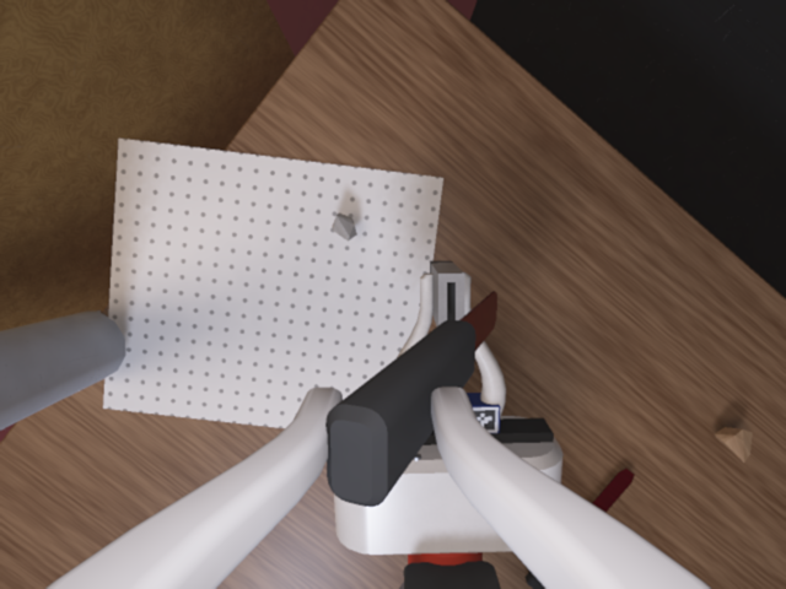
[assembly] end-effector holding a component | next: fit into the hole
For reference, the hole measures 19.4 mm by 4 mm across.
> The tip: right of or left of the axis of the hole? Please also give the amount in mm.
right, 18.7 mm
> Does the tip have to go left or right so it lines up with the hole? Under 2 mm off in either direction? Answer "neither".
left
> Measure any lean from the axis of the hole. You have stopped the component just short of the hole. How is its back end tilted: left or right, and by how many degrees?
Left, 21.3°
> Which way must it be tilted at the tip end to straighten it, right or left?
left
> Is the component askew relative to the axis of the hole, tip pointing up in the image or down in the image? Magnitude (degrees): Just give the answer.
down, 0.5°
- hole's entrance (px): (451, 302)
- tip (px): (496, 306)
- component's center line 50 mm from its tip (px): (472, 331)
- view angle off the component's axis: 14.1°
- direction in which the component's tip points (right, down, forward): [0.36, -0.16, 0.92]
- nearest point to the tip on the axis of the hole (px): (454, 307)
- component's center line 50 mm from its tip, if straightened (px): (526, 335)
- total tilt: 21.3°
